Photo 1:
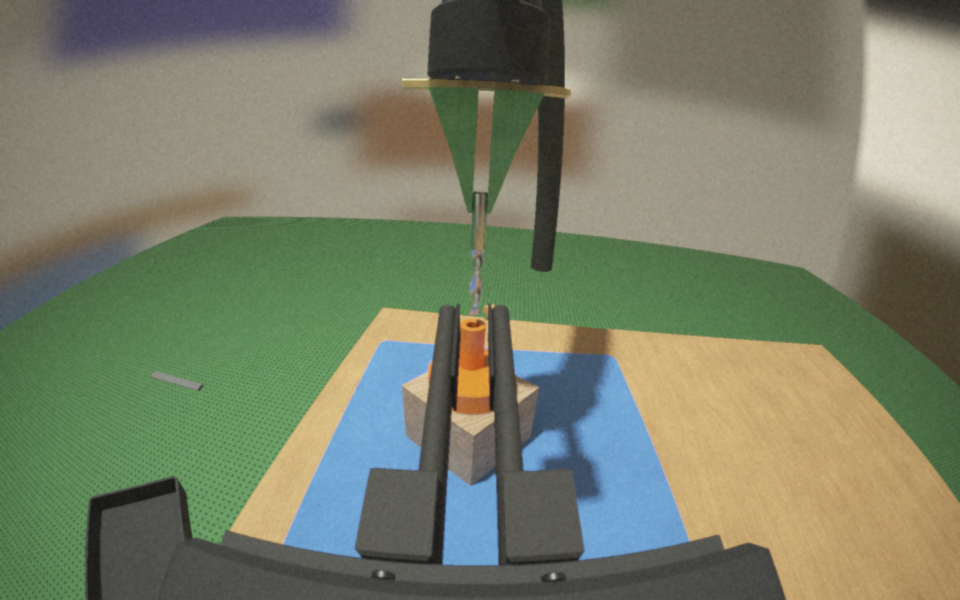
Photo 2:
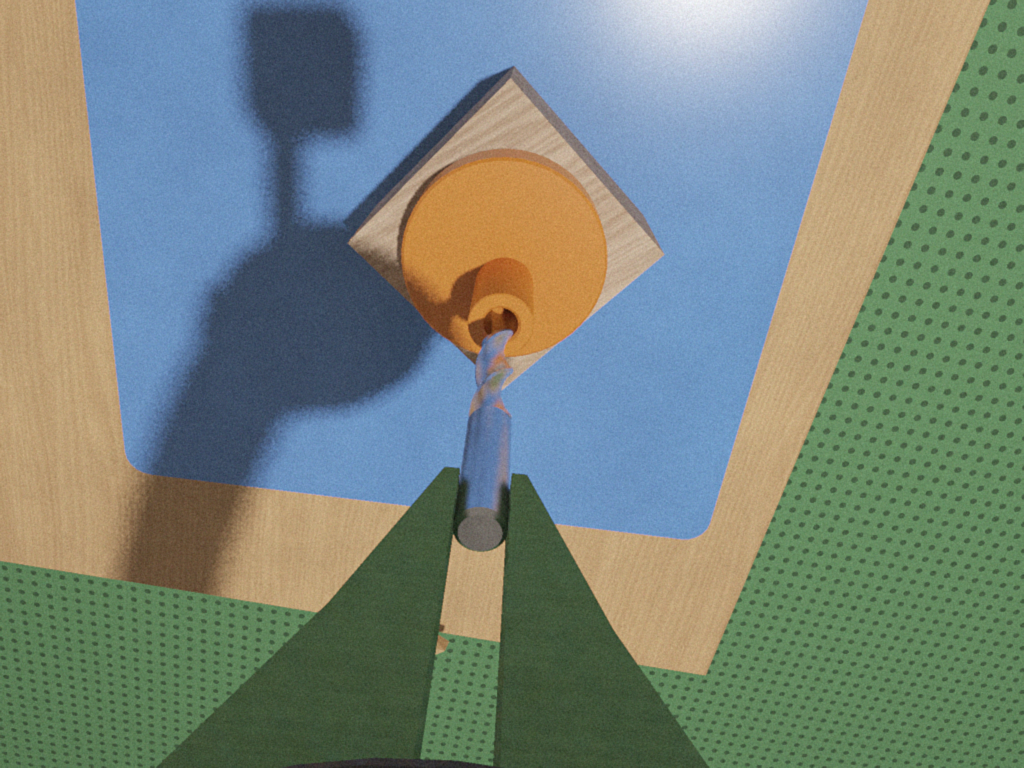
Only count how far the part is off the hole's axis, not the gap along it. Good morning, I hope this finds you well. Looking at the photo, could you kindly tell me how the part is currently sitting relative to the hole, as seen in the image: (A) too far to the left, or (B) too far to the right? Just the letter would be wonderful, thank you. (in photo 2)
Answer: A

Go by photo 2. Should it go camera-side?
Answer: Yes.
